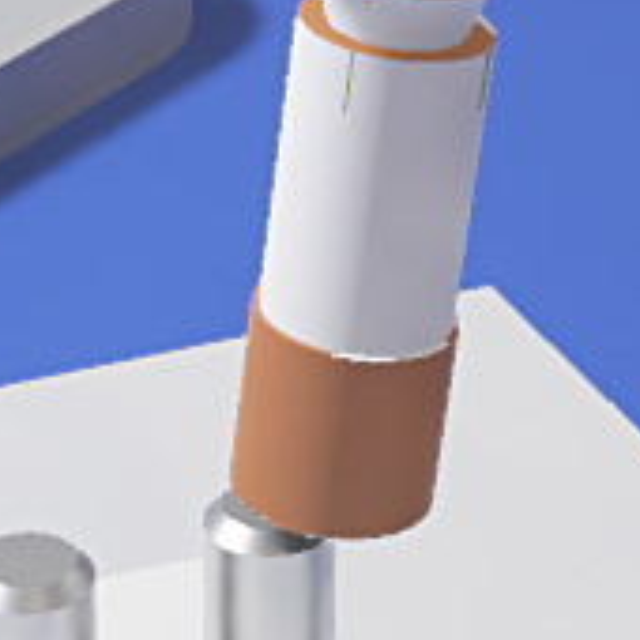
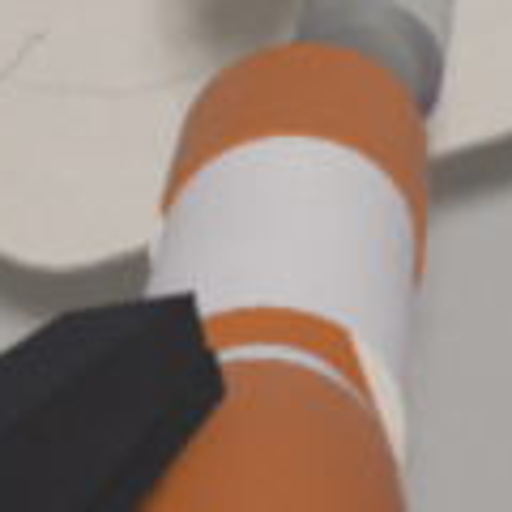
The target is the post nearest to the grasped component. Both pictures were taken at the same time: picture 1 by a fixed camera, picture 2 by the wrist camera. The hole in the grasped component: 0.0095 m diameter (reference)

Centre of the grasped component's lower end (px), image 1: (330, 489)
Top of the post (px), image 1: (270, 503)
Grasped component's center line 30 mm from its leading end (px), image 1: (391, 60)
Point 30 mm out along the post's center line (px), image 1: (274, 86)
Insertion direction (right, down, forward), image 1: [-0.01, 0.94, 0.33]
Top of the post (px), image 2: (361, 79)
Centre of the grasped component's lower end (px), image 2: (304, 155)
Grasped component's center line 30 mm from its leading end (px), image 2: (263, 410)
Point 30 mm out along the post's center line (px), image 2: (315, 238)
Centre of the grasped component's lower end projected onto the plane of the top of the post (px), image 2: (308, 142)
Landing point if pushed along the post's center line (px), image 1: (330, 524)

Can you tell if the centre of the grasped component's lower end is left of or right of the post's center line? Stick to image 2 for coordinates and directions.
Left

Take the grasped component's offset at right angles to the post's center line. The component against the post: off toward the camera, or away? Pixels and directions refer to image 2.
away

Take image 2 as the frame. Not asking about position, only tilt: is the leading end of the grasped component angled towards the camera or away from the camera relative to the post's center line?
Towards

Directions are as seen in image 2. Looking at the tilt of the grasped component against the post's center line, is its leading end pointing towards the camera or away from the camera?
Towards

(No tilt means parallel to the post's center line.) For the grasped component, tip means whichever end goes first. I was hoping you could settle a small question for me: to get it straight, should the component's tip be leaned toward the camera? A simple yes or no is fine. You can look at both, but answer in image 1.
No

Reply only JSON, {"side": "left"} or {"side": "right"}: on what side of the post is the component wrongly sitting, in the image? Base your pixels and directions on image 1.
{"side": "right"}

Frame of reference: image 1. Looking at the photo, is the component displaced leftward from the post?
No
